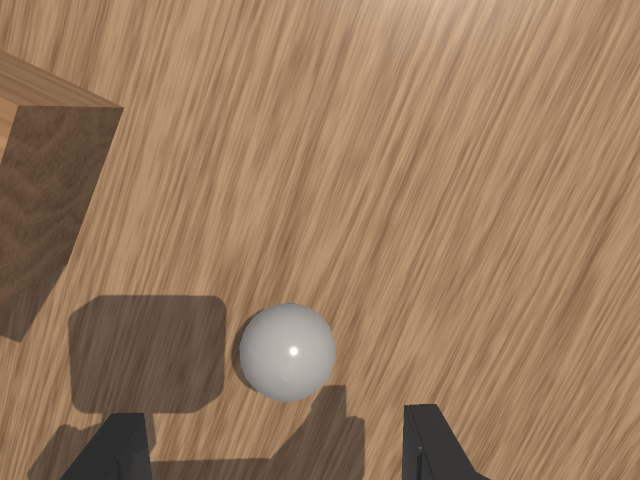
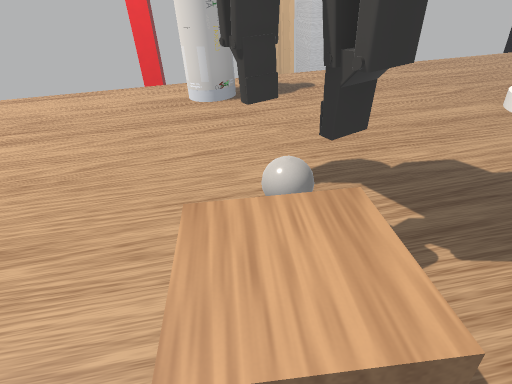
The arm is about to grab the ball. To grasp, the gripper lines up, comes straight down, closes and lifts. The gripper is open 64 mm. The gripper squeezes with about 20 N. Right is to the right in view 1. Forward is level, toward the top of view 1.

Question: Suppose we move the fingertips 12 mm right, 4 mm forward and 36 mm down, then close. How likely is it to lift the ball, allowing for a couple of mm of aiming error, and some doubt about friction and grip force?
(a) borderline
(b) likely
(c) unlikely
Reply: a

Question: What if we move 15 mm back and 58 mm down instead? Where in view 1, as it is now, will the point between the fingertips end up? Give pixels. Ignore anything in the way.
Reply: [287, 376]
